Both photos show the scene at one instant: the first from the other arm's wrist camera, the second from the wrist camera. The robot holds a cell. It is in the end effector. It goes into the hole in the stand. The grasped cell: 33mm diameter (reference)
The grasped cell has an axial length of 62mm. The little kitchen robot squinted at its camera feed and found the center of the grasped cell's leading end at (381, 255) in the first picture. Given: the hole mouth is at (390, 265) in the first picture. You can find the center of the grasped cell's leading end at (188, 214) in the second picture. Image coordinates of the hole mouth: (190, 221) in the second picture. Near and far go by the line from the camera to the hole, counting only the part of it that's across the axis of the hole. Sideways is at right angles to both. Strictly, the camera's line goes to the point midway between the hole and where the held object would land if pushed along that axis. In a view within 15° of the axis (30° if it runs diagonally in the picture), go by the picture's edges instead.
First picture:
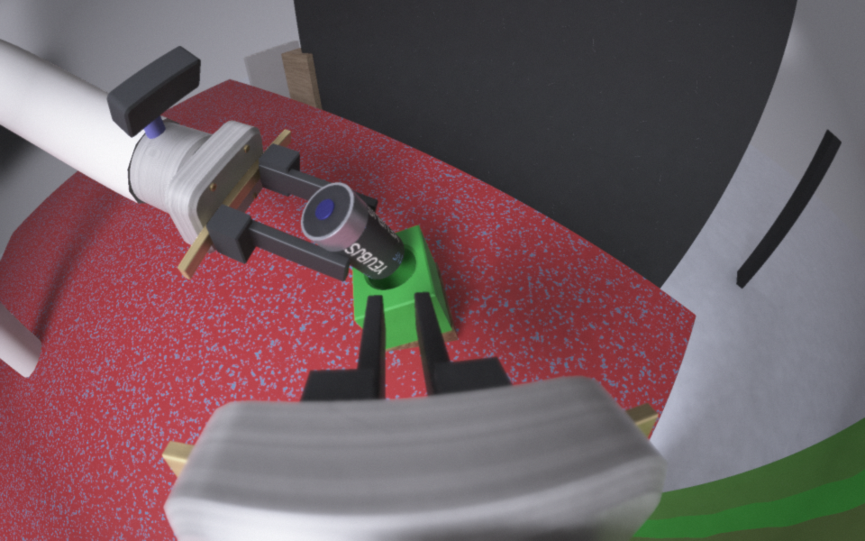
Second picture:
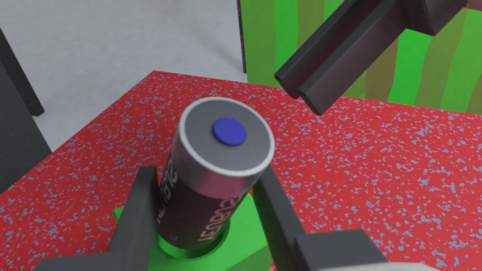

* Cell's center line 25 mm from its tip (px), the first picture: (361, 239)
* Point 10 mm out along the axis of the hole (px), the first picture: (384, 256)
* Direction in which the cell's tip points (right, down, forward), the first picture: [0.33, 0.33, 0.88]
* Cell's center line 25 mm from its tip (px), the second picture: (202, 187)
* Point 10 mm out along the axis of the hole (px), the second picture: (188, 211)
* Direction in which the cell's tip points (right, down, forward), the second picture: [-0.33, 0.60, 0.73]
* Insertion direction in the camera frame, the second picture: [-0.05, 0.63, 0.78]
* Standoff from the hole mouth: 11.2 mm
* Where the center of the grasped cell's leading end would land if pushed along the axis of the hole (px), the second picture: (190, 225)
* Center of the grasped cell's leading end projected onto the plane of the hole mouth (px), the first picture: (387, 265)
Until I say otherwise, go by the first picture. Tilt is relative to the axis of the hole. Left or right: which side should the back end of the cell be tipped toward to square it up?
Right
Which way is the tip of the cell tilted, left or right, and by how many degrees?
Right, 12 degrees
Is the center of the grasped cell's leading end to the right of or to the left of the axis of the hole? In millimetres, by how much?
1.4 mm left
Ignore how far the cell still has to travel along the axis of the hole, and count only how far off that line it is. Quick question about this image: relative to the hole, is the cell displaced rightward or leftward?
It's displaced leftward.
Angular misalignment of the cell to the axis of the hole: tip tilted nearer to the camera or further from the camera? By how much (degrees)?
12° further
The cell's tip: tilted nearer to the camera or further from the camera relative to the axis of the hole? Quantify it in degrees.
12° further
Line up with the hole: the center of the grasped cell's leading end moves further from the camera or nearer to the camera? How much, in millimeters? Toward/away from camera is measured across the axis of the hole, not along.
1.3 mm nearer
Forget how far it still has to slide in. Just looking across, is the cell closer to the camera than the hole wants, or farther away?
farther away
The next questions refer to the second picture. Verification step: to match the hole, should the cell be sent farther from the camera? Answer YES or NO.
YES
